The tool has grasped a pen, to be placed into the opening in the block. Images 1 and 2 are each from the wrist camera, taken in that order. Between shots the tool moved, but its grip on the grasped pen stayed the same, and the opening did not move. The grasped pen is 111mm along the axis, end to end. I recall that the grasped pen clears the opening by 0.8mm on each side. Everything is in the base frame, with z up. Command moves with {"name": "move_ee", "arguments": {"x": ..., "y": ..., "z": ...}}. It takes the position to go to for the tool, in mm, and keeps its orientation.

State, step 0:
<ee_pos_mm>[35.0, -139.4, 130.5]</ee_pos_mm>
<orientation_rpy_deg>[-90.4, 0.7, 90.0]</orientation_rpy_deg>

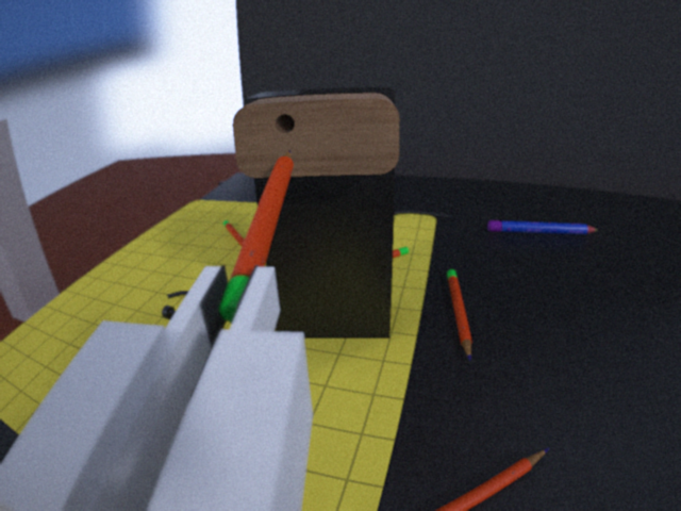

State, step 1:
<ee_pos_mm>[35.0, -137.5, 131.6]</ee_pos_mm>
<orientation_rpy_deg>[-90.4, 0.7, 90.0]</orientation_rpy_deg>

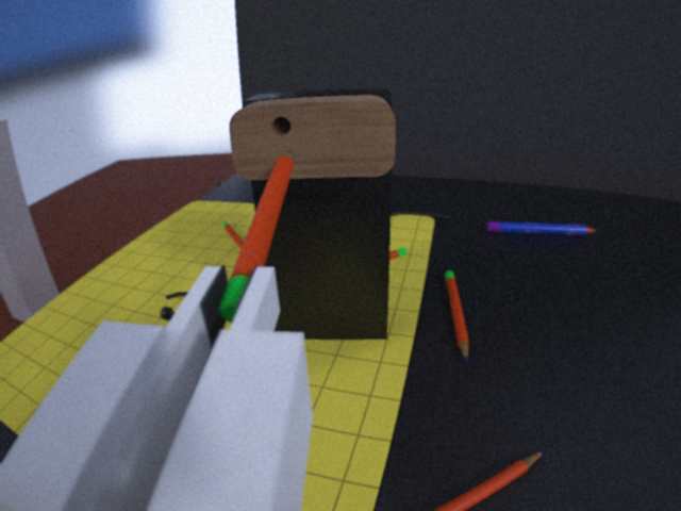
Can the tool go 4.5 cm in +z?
{"name": "move_ee", "arguments": {"x": 35.0, "y": -137.5, "z": 176.6}}
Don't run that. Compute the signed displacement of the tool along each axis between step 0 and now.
[0.0, 1.9, 1.1]
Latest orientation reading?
[-90.4, 0.7, 90.0]
